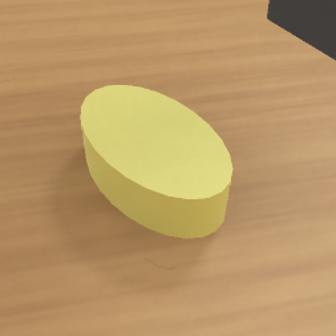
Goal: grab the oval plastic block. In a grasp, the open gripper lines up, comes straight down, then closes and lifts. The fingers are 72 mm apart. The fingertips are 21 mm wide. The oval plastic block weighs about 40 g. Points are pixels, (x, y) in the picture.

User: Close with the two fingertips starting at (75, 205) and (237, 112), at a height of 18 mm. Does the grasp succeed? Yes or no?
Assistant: Yes
